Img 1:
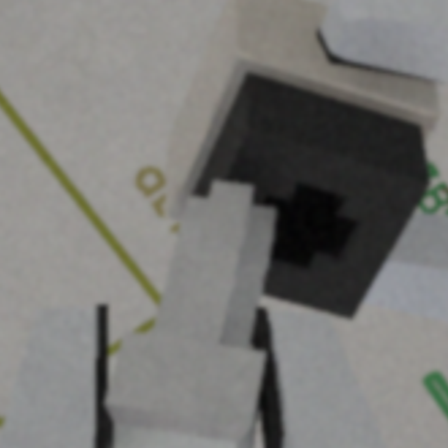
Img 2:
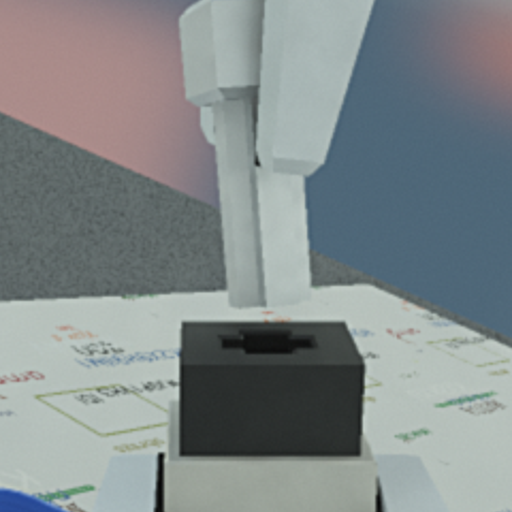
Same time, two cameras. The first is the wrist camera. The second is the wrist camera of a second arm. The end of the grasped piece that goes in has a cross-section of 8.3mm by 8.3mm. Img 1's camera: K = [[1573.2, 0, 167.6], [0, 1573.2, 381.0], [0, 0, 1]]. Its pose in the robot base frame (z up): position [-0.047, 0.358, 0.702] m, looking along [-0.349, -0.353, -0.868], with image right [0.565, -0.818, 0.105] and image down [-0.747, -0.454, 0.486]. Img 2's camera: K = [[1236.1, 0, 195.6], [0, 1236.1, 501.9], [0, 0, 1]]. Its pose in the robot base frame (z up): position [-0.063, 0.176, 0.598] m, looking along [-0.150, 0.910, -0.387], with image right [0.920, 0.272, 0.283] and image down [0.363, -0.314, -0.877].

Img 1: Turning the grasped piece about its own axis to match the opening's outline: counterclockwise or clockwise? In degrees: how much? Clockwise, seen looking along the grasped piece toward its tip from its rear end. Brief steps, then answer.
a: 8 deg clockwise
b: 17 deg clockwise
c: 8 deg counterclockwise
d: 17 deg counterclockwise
Across its tip, its midline runs from (186, 211) to (274, 223)
Matched to the opening, that would run from (189, 201) to (271, 233)
So it's rolled about 17° counterclockwise
Answer: b
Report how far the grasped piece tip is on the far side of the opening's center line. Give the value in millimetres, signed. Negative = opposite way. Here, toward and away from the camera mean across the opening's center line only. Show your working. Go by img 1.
Img 1: tip at (230, 217), opening at (303, 229)
Img 2: tip at (270, 303), opening at (267, 341)
Let g be the gap along the axis, d the offset away from img 1's camera, and s the offset to the right in img 1
s ≈ -6.8 mm
In img 1 it looks -1.6 mm out along the axis: 0.63 g + 0.78 d + 0.03 s = -1.6
In img 2 it looks 4.1 mm out along the axis: 0.97 g - 0.11 d - 0.22 s = 4.1
Solving: g = 2.3 mm, d = -3.6 mm
Answer: -3.6
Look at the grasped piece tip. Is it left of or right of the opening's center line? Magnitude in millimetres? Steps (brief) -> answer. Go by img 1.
Tip at (230, 217), opening at (303, 229)
Gap along the axis ≈ 2.3 mm
Pushed straight in, it lands at (230, 202)
Its miss has a component of 71.8 px left
Scale that way ≈ 10.53 px/mm
Offset = 71.8 / 10.53 = 6.8 mm
Answer: left, 6.8 mm
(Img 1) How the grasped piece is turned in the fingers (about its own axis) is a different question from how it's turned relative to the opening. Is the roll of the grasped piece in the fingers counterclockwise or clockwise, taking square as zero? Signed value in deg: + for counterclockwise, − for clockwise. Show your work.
Across its tip, its midline runs from (186, 211) to (274, 223)
Square in the fingers, that would run from (186, 210) to (274, 224)
So it's rolled about 0°
Answer: 0
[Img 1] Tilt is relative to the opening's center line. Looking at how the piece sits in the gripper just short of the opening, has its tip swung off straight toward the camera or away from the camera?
Its tip has swung 2° toward the camera.
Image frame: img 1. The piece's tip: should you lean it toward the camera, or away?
away
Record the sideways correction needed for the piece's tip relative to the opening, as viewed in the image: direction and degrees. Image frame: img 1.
Left, 9°
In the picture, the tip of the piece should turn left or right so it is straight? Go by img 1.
left
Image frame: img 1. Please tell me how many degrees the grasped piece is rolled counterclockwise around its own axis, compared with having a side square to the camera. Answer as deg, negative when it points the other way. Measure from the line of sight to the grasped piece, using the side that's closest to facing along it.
6
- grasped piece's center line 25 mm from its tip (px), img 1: (186, 412)
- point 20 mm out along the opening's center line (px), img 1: (312, 374)
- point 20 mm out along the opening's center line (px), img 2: (271, 143)
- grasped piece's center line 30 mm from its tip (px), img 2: (248, 12)
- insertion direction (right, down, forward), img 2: [0.00, 0.93, 0.37]
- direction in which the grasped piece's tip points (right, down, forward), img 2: [0.09, 0.97, 0.25]
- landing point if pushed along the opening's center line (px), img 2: (269, 323)
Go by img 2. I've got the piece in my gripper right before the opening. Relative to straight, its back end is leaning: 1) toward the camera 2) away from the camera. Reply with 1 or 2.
2
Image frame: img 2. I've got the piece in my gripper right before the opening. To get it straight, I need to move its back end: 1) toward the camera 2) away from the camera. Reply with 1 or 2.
1
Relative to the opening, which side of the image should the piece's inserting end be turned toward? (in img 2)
Left
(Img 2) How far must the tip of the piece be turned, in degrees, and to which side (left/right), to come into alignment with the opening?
6 degrees, left
